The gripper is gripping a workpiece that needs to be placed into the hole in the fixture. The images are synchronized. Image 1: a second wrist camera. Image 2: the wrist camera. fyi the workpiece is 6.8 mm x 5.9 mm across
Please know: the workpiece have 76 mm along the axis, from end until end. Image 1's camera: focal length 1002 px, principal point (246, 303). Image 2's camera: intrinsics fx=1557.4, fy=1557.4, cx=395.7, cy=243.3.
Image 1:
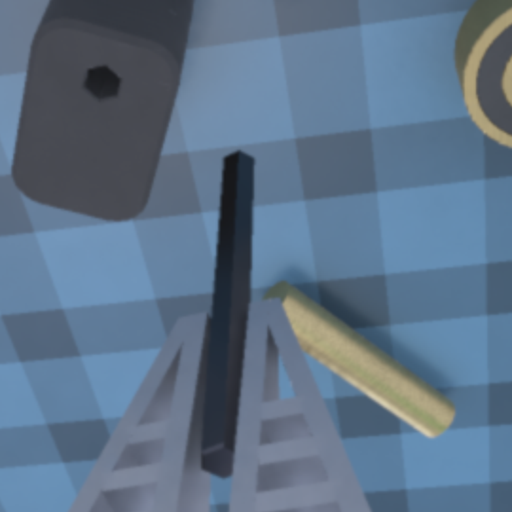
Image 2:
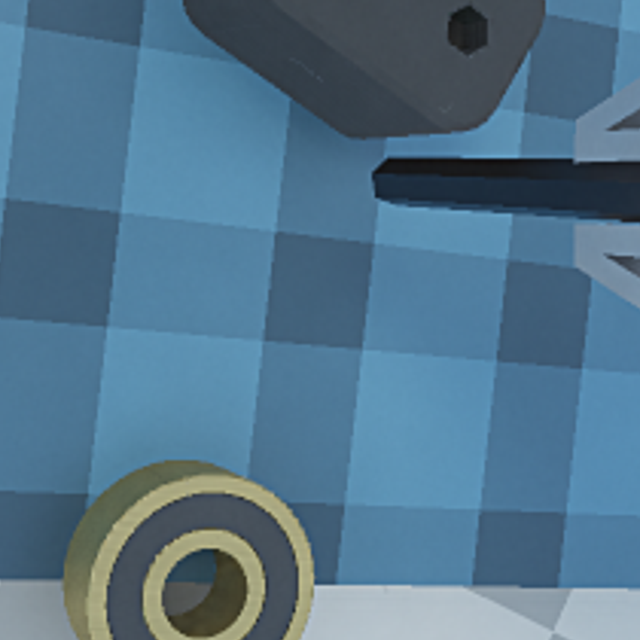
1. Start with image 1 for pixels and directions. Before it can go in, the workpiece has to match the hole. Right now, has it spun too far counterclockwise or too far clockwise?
counterclockwise
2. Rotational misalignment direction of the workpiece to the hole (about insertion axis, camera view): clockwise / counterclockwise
counterclockwise
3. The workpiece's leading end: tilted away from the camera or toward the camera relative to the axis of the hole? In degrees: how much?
away, 2°
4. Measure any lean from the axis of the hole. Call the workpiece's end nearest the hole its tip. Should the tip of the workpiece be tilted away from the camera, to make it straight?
No
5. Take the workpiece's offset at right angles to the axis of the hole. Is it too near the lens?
No
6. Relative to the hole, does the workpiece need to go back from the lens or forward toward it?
Forward toward the lens, 5.1 mm.
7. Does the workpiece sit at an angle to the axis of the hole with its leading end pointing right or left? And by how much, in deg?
0°
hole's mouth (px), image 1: (102, 83)
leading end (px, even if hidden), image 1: (238, 164)
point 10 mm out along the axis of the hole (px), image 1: (94, 109)
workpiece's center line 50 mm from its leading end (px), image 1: (230, 333)
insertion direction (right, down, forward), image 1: [0.03, -0.64, 0.76]
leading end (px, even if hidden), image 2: (390, 181)
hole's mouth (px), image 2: (469, 30)
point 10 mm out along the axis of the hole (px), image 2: (503, 23)
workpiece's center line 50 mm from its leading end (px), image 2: (609, 190)
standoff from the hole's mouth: 10.5 mm
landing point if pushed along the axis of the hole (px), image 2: (358, 181)
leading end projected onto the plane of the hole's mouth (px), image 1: (241, 135)
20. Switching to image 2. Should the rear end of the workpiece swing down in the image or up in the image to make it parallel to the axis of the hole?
up
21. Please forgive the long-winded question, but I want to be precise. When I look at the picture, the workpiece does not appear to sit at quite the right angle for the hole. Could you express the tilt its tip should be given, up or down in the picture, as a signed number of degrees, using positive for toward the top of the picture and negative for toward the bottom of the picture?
-2°
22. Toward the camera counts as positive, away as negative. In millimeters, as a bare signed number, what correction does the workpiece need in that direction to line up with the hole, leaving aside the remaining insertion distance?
-20.4
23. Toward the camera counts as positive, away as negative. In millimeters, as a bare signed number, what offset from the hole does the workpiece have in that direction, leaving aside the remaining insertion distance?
20.4
